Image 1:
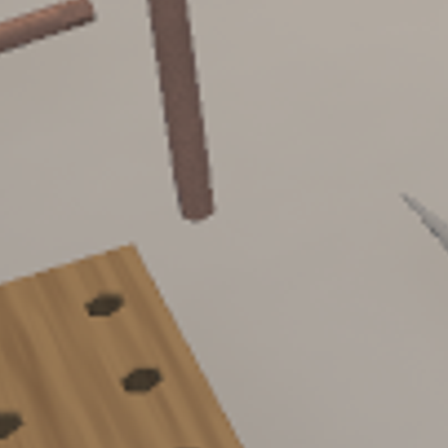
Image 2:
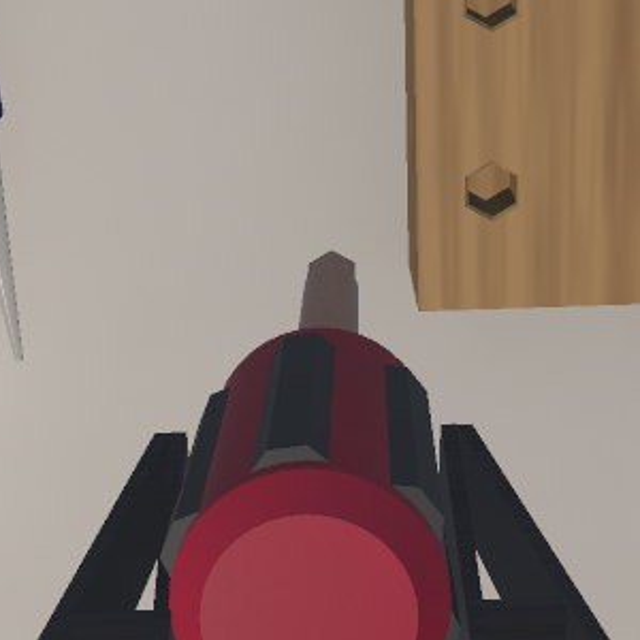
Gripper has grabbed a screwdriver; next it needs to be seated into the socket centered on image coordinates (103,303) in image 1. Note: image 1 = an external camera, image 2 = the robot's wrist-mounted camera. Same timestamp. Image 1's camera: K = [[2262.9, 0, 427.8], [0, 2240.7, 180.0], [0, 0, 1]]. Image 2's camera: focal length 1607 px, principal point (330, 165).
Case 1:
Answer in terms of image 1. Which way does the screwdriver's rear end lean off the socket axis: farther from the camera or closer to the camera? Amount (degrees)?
5° closer
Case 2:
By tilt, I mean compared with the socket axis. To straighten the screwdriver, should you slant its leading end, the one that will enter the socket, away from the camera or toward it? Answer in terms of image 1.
toward
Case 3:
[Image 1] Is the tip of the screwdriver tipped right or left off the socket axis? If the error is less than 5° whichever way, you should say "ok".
ok
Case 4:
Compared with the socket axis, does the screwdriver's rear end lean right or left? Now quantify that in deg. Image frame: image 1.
3° right
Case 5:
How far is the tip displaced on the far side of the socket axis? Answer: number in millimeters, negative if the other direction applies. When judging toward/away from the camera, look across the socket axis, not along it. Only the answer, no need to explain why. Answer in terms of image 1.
14
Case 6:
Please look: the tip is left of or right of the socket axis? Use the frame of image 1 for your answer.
Right
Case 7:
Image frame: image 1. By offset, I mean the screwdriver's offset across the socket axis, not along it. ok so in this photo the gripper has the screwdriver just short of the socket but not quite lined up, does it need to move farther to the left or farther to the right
farther to the left
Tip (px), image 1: (197, 212)
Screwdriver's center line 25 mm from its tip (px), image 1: (184, 125)
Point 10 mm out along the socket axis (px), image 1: (95, 268)
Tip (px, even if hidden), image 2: (332, 274)
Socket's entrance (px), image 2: (493, 190)
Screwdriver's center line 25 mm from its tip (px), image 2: (329, 316)
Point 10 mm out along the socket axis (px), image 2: (500, 208)
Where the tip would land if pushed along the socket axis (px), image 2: (330, 256)
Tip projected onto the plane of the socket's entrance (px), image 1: (204, 246)
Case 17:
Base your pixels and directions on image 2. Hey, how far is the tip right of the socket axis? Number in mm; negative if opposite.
-29
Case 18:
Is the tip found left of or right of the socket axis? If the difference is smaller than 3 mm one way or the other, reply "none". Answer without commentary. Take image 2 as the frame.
Left
